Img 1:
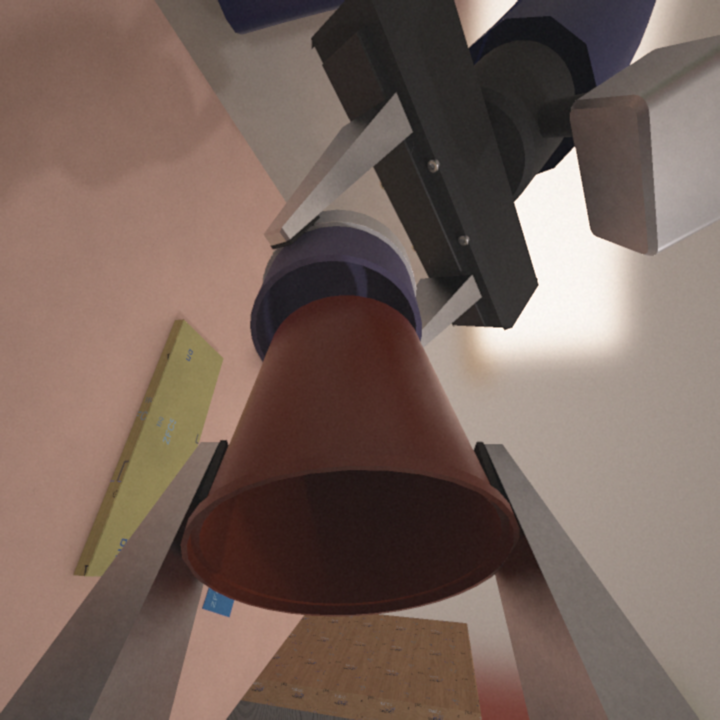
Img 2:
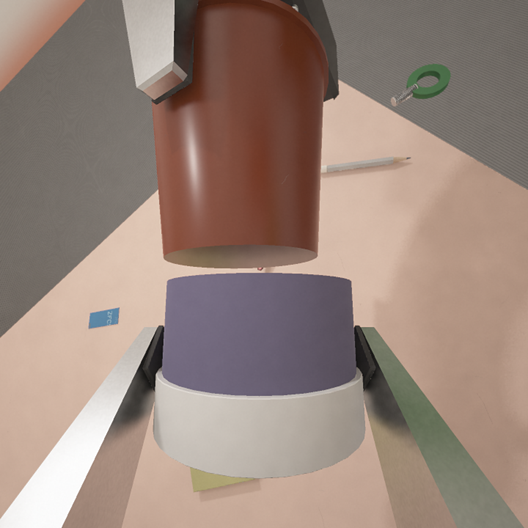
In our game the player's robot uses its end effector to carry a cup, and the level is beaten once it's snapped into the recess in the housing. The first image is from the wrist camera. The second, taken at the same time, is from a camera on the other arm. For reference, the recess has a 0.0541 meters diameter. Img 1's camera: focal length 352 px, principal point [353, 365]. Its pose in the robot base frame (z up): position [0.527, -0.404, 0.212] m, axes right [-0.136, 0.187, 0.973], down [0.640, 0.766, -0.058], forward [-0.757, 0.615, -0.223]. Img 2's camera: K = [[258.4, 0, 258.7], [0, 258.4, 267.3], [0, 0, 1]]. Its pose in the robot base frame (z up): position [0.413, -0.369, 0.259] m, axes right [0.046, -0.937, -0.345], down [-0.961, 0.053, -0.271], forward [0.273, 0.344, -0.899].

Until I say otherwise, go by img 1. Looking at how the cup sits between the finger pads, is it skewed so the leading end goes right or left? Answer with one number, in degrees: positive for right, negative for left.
-2
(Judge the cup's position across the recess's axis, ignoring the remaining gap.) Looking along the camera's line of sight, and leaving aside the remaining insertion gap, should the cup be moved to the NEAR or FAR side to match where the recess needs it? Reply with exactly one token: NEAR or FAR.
NEAR
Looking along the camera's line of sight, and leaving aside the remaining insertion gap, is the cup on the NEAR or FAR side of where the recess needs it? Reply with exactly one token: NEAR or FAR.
FAR
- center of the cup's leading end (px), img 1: [345, 363]
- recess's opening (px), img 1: [336, 337]
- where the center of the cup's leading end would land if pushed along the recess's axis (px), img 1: [346, 348]
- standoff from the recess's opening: 8 mm
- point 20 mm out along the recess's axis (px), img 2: [259, 226]
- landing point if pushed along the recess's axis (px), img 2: [241, 284]
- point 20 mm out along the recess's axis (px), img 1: [333, 375]
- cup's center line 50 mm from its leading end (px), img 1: [350, 505]
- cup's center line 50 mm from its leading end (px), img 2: [239, 121]
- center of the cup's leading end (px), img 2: [242, 259]
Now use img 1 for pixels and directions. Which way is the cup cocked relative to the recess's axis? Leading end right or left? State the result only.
left
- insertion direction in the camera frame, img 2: [0.00, 0.99, -0.15]
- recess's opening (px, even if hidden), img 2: [259, 284]
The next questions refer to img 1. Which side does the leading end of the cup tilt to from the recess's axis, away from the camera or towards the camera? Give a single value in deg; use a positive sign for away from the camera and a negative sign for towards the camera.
0
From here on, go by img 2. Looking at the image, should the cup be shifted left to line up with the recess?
No
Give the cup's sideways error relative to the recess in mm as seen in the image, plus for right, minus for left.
-6 mm
